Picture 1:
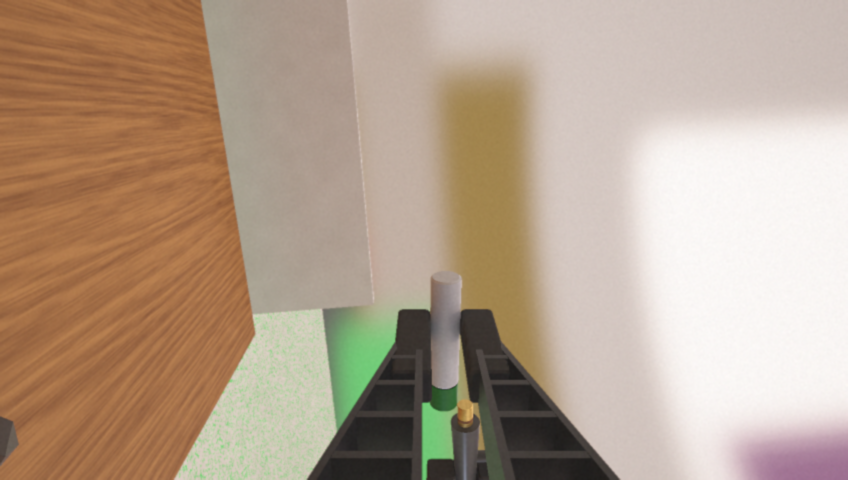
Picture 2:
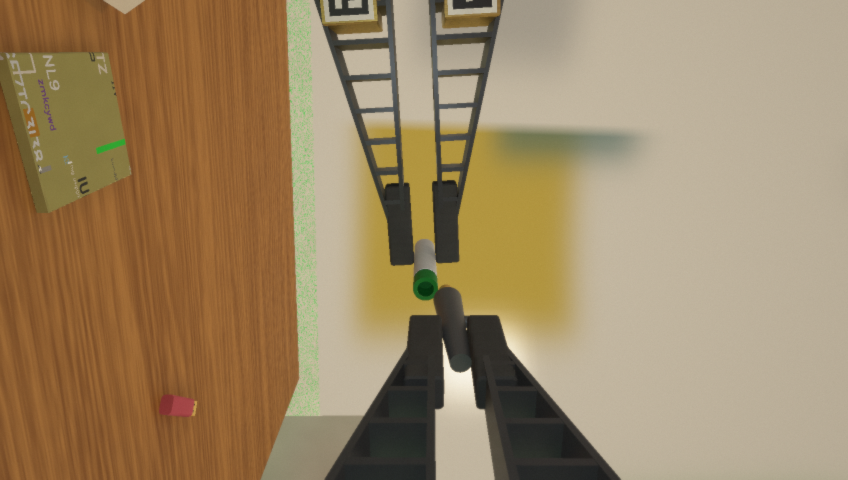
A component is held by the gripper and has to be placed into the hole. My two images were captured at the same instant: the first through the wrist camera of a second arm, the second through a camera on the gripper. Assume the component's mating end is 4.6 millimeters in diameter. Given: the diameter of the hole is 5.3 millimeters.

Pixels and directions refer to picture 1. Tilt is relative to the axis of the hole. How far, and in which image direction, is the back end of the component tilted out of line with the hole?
2° to the right
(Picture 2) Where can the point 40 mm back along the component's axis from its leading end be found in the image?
[460, 362]
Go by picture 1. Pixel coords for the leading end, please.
[465, 404]
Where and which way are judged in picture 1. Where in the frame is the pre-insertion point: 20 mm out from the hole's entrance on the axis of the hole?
[442, 455]
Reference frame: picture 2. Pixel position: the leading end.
[445, 290]
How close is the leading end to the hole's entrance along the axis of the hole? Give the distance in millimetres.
1.1 mm
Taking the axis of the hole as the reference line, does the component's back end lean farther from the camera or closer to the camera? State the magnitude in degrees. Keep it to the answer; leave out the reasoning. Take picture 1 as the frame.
Farther, 1°
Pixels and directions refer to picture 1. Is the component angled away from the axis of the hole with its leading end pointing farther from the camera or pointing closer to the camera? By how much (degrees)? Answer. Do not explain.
Closer, 1°
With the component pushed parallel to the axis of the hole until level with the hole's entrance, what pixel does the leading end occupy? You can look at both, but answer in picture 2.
[445, 289]
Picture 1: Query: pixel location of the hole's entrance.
[443, 402]
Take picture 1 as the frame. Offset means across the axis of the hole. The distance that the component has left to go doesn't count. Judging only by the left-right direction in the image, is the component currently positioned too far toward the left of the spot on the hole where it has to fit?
No
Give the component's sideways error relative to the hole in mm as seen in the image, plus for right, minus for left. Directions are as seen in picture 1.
+6.3 mm
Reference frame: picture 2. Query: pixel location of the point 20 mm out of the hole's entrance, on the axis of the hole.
[426, 318]
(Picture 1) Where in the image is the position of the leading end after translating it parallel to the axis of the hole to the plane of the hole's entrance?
[465, 401]
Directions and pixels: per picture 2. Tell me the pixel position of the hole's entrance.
[425, 289]
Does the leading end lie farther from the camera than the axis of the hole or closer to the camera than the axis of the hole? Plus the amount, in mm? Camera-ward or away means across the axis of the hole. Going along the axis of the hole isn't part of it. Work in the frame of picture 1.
Farther, 0.9 mm
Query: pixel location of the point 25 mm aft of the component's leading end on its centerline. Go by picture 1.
[465, 468]
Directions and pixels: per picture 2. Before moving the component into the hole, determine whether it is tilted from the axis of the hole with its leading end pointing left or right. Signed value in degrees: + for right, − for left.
-2
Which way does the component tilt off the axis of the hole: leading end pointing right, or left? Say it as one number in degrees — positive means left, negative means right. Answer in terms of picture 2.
+2
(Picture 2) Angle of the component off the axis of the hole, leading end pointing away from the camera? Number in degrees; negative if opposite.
-1
